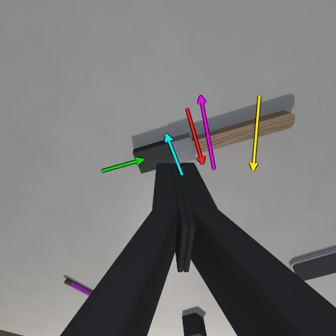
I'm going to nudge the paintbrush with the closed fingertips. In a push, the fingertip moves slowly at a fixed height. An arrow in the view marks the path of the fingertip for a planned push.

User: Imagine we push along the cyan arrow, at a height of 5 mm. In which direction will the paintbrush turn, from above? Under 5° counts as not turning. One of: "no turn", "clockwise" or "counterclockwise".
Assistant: clockwise
